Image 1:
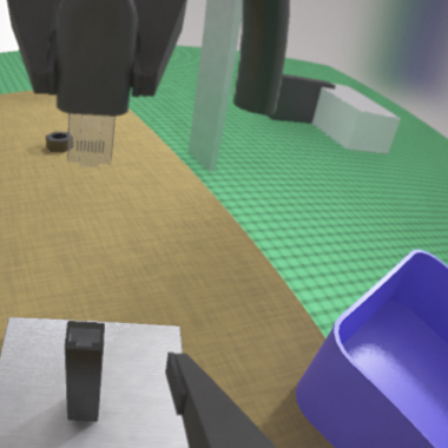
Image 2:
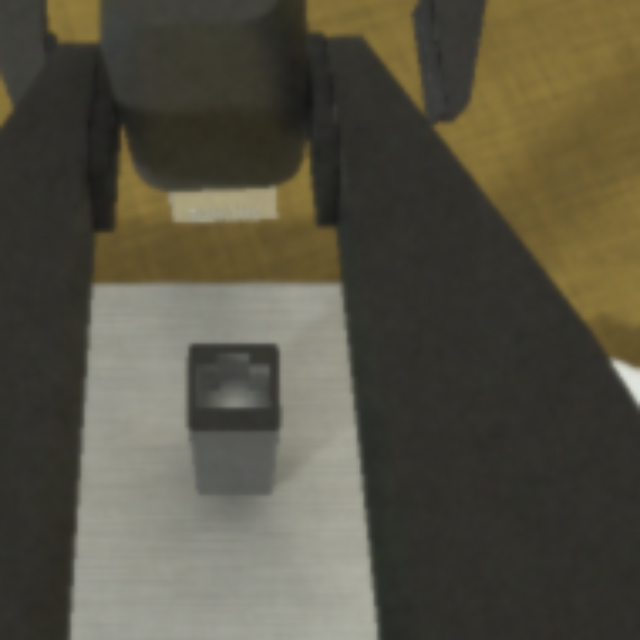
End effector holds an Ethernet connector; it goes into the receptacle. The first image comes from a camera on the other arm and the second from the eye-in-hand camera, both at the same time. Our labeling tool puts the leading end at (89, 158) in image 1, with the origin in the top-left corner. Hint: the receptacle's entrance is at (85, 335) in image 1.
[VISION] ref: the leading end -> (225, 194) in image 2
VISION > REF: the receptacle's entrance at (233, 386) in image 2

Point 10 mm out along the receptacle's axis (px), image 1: (85, 317)
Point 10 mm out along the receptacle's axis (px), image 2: (233, 369)
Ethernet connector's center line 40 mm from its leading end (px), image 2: (202, 13)
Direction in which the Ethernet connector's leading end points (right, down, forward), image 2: [0.06, 0.47, 0.88]
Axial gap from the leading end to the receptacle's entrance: 75.3 mm
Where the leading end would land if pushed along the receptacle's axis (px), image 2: (229, 375)
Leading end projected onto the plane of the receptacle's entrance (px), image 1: (86, 338)
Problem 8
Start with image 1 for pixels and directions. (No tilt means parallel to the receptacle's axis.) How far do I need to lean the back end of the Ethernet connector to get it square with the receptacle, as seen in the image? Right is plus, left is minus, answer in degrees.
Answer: -2°
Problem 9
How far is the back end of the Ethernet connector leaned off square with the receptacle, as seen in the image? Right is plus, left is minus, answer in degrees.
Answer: 2°
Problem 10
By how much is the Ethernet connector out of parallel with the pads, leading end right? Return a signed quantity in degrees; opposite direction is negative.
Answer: -2
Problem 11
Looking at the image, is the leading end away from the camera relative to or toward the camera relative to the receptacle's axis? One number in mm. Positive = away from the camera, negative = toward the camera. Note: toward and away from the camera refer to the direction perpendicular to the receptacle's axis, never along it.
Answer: -1.9
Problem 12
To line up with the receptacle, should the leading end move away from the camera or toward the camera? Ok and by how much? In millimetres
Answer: Away, 1.9 mm
